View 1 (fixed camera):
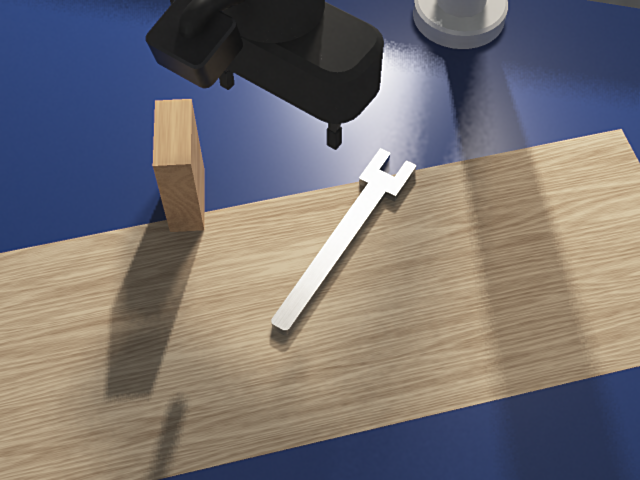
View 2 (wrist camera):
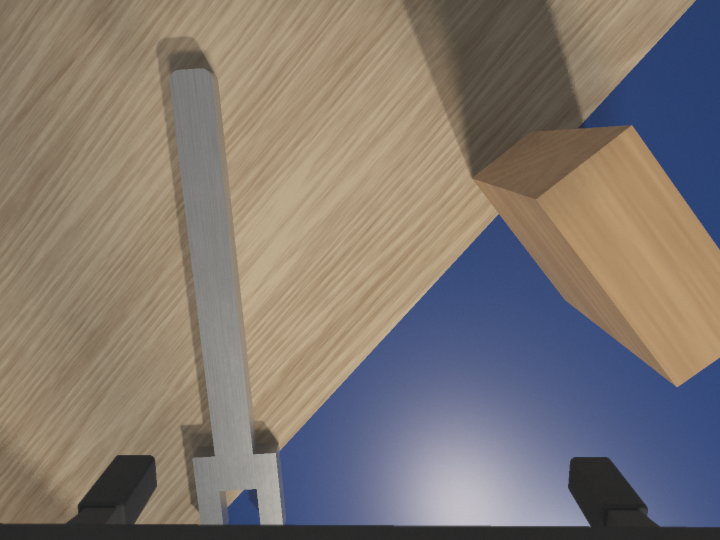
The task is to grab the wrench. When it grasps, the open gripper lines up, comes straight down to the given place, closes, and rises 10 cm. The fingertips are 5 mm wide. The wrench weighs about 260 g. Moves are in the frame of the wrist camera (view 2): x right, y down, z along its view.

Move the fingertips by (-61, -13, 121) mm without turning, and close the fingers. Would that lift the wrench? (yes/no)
yes
